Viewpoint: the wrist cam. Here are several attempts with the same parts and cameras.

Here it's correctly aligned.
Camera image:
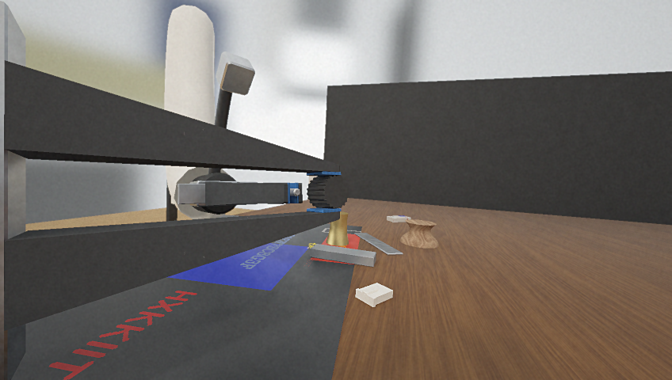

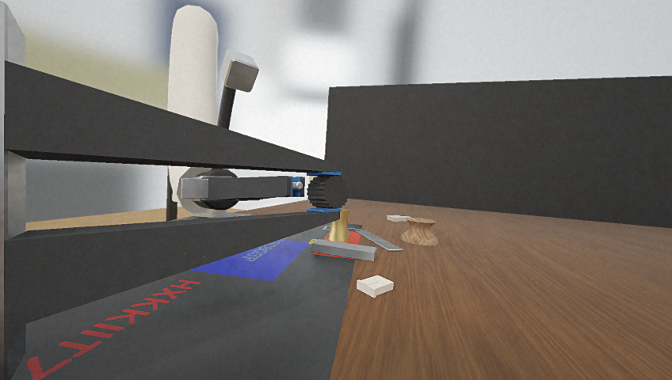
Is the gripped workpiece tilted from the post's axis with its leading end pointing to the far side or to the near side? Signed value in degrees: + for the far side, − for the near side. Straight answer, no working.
0.0
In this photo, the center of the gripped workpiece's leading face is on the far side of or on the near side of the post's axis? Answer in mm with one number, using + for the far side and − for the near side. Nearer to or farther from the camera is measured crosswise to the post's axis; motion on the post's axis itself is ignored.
-3.1
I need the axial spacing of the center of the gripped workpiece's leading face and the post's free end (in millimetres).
25.8 mm

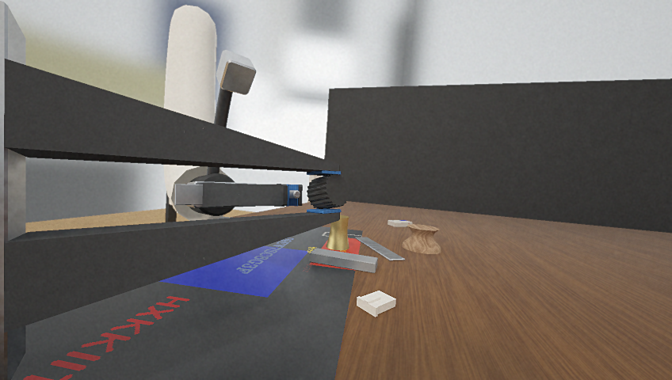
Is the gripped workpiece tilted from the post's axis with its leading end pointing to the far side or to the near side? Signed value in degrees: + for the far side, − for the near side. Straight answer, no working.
-4.6
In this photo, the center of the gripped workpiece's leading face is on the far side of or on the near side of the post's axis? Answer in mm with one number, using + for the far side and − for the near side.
3.1
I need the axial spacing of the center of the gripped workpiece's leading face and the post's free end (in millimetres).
19.5 mm

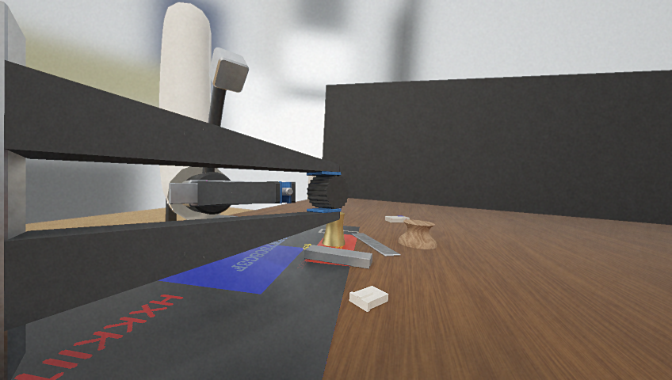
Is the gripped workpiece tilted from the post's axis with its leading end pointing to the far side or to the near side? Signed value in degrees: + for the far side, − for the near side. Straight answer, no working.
-5.2
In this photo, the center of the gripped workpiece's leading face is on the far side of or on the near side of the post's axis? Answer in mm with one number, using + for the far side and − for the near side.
6.5
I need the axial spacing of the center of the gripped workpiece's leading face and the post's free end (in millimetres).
23.1 mm

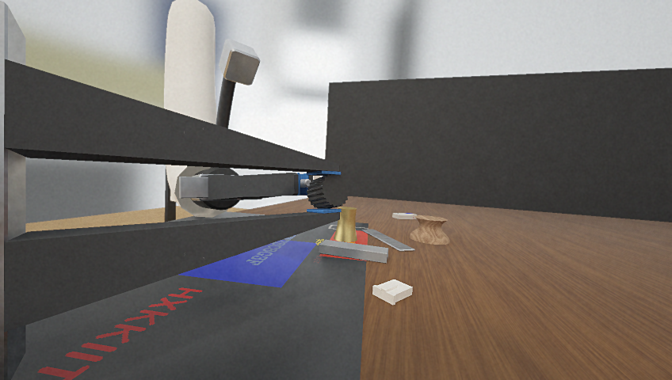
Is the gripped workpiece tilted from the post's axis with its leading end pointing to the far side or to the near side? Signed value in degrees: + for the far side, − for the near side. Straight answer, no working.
4.0
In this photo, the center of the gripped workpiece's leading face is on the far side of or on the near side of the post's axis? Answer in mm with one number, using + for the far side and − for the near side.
1.1
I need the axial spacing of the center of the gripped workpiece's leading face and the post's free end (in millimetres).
10.7 mm

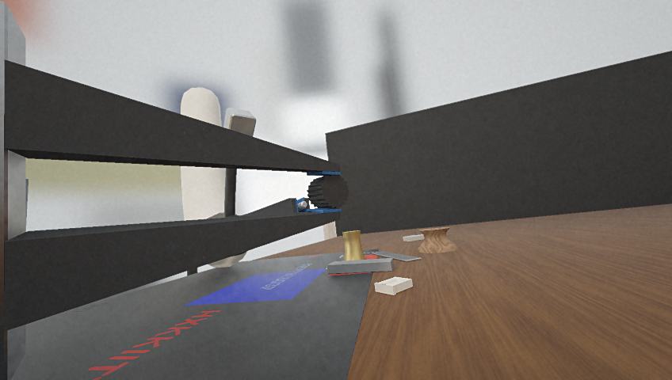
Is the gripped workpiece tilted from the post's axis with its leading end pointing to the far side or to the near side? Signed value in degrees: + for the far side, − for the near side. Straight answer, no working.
6.2
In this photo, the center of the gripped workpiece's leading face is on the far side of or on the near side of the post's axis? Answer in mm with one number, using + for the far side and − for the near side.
-7.9
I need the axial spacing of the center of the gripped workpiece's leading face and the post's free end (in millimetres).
33.1 mm

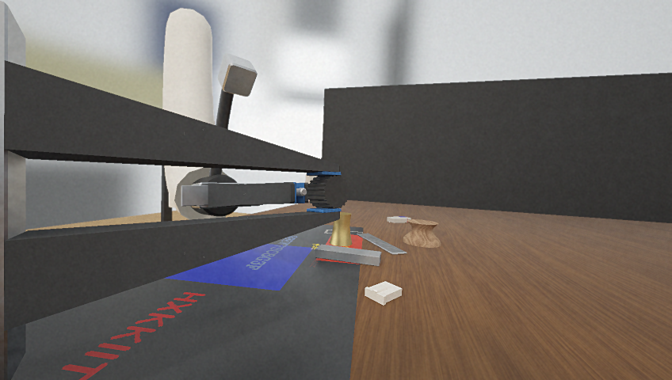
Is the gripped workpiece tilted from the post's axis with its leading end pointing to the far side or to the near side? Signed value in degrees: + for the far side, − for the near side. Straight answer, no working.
1.0
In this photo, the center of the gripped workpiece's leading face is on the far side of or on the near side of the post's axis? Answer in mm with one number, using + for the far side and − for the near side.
-3.8
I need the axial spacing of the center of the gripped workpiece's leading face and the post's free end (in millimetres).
21.5 mm

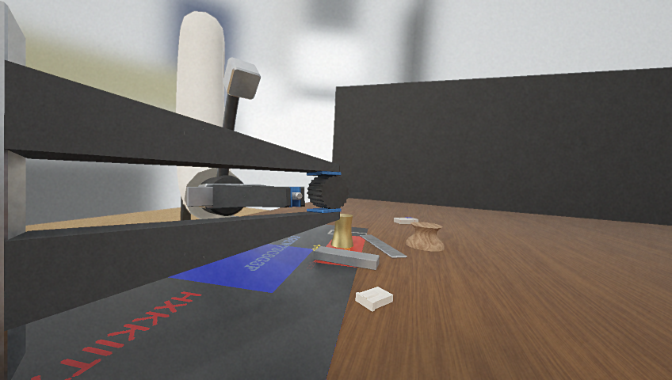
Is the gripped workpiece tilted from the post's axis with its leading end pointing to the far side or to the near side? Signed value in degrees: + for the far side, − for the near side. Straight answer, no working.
4.7
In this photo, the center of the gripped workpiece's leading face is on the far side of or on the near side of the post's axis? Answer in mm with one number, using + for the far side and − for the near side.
-0.3
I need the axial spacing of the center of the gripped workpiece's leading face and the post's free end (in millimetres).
25.8 mm
